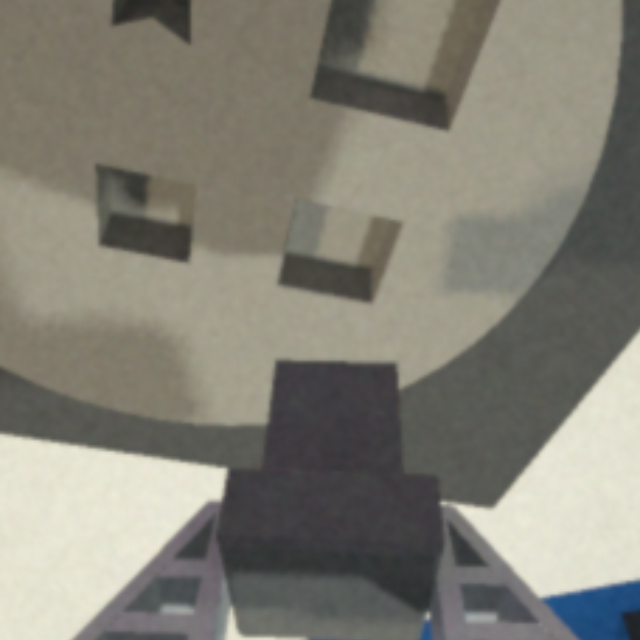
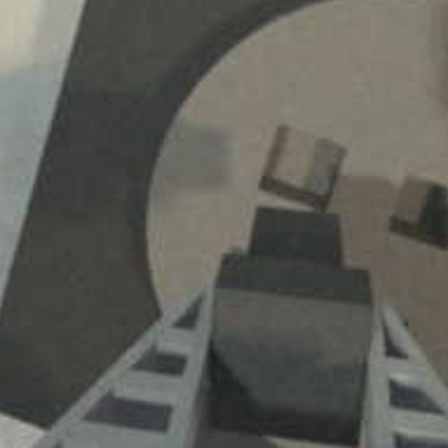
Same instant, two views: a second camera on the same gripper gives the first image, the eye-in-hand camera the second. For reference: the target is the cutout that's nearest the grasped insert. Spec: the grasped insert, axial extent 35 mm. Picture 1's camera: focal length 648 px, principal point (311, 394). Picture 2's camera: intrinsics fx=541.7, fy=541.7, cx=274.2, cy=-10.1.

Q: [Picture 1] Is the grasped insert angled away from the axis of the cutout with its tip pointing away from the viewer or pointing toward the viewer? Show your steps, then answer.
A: If it were straight, the grasped insert would be seen about 49° from end-on
It's seen about 47° from end-on
Its tail end leans 49 - 47 = 2° toward the viewer, so its tip points away from the viewer
Answer: away
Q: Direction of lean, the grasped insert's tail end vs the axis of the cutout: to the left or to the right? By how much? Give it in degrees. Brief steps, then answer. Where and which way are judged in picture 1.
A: Tip at (335, 397)
30 mm back along its center line: (329, 563)
If it were straight, that would be at (333, 567)
The difference has a component of 3.5 px to the left
At about 7.53 px/mm, that's 3.5 / 7.53 = 0.5 mm
Its tail end leans asin(0.5 / 30) = 1° that way, so its tip points to the right
Answer: left, 1°
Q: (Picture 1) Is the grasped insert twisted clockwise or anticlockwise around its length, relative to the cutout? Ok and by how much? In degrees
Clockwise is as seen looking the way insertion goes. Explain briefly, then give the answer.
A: Across its tip, its midline runs from (285, 396) to (385, 399)
Matched to the cutout, that would run from (286, 388) to (383, 406)
So it's rolled about 13° anticlockwise
Answer: anticlockwise, 13°
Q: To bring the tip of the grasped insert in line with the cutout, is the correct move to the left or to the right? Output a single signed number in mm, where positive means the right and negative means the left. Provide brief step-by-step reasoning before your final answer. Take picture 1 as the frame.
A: Tip at (335, 397), cutout at (337, 255)
Gap along the axis ≈ 39.4 mm
Pushed straight in, it lands at (337, 252)
Its miss has a component of 0.2 px to the left
Scale that way ≈ 4.89 px/mm
Offset = 0.2 / 4.89 = 0.0 mm
Answer: 0.0
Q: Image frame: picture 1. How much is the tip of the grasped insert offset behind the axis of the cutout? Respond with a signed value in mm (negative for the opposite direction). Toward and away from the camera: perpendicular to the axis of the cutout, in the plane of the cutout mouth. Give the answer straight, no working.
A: -1.0
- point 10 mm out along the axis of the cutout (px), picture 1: (336, 287)
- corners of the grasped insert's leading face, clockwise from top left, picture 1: (283, 360), (389, 362), (382, 431), (287, 428)
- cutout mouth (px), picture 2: (301, 169)
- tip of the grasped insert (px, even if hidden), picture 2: (295, 245)
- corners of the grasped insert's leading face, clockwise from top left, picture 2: (261, 207), (334, 215), (327, 282), (256, 274)
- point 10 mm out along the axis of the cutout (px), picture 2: (300, 183)
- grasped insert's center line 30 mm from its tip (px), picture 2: (288, 349)
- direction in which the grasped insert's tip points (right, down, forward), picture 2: [0.08, -0.13, 0.99]
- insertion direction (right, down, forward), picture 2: [0.09, -0.09, 0.99]
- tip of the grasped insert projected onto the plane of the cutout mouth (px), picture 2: (301, 172)
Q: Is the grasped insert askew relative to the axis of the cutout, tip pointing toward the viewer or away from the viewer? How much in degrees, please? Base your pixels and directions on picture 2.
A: toward, 2°
